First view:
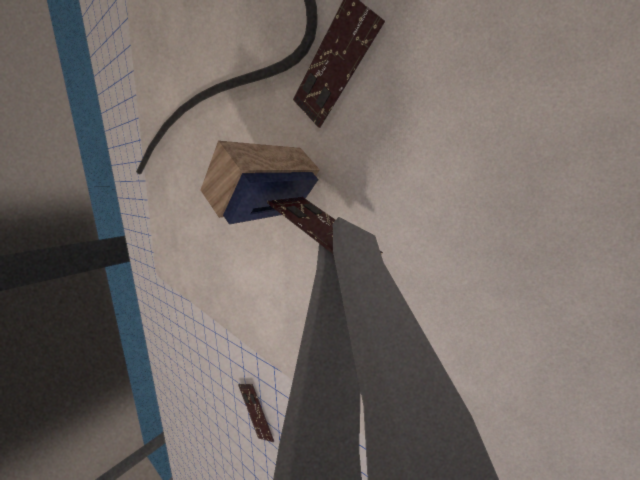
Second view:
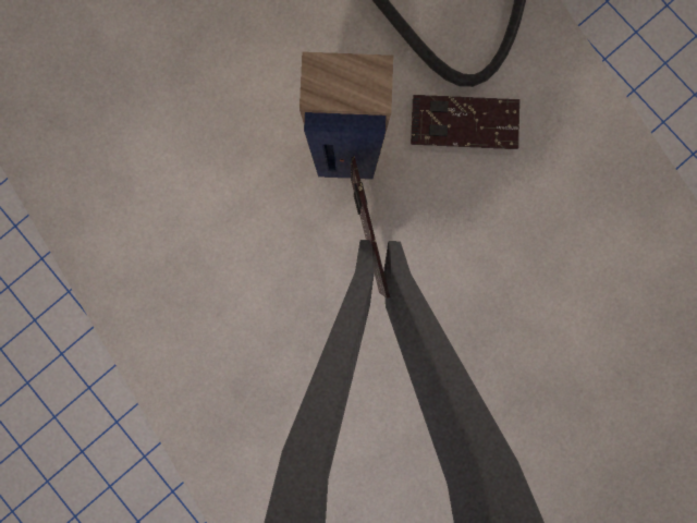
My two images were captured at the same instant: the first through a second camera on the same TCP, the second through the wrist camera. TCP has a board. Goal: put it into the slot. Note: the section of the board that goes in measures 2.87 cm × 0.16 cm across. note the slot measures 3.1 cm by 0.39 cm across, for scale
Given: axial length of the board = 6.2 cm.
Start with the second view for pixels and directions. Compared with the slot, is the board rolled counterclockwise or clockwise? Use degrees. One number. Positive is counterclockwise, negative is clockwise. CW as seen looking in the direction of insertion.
0
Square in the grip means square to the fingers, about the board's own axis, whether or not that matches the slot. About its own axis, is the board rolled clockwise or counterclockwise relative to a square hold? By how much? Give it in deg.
0°
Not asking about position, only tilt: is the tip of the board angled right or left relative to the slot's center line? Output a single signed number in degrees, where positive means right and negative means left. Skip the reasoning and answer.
-16
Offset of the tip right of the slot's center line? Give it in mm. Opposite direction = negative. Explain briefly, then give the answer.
Tip at (352, 168), slot at (330, 159)
Gap along the axis ≈ 3.1 mm
Pushed straight in, it lands at (352, 162)
Its miss has a component of 22.1 px right
Scale that way ≈ 2.12 px/mm
Offset = 22.1 / 2.12 = 10.4 mm
Answer: +10.4
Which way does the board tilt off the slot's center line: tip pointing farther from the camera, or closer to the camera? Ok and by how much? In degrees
1° farther
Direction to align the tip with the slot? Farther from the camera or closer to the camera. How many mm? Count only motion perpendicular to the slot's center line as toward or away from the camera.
1.6 mm closer
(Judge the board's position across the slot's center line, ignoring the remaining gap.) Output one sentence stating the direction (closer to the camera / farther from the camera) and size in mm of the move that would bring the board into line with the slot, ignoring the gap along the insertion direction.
Move it 1.6 mm closer to the camera.
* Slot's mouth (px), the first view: (273, 208)
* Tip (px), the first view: (285, 199)
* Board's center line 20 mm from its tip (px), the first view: (309, 217)
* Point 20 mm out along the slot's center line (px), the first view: (291, 233)
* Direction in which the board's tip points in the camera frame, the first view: [-0.71, -0.55, 0.44]
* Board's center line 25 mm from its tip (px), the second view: (365, 219)
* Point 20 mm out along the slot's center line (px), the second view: (328, 201)
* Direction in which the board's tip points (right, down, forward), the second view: [-0.24, -0.97, 0.04]
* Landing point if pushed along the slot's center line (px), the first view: (282, 195)
